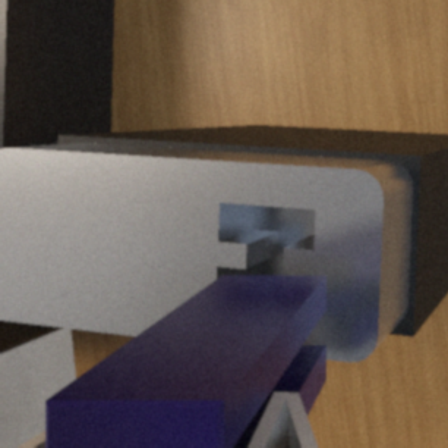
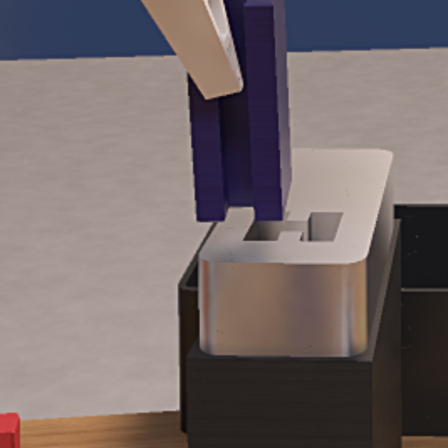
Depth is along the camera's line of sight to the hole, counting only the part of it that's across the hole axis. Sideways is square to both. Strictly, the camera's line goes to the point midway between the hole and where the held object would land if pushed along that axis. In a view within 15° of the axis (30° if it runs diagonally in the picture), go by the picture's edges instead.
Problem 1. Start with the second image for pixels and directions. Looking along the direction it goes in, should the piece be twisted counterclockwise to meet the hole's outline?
No.

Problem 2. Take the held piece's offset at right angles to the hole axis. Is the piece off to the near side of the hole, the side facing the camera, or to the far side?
near

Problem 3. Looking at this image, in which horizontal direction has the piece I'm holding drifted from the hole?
To the left.

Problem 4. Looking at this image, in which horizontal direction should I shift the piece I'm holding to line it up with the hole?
To the right.

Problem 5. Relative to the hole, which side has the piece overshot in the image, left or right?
Left

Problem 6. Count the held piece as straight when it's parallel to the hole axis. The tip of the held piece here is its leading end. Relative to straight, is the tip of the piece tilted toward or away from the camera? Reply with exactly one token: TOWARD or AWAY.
AWAY

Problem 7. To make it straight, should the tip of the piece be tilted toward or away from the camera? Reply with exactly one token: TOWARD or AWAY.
TOWARD

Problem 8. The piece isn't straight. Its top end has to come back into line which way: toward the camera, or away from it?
away

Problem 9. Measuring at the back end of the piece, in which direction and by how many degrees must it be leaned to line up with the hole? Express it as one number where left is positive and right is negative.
-2°

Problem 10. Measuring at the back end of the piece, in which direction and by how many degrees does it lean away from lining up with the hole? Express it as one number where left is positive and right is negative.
+2°

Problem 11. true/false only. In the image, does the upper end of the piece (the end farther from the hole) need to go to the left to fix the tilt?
false
